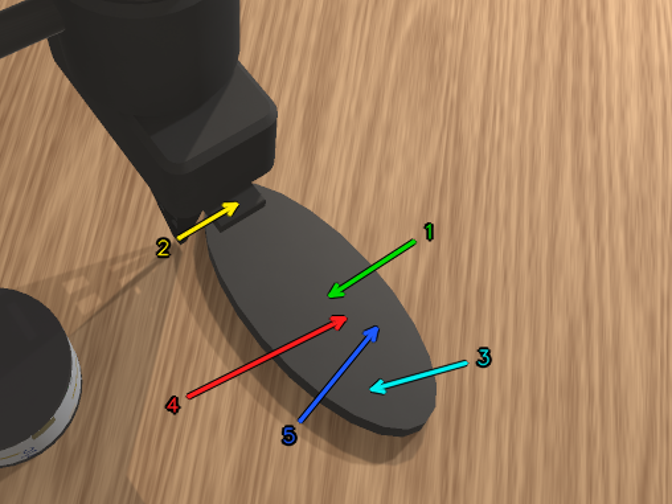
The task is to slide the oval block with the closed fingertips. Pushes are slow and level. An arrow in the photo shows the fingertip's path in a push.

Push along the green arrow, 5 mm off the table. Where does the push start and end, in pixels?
From (413, 241) to (330, 295)

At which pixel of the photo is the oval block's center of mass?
(315, 304)

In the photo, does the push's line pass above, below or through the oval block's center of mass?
Through it

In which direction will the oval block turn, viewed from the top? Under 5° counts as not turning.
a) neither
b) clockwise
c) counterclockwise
a
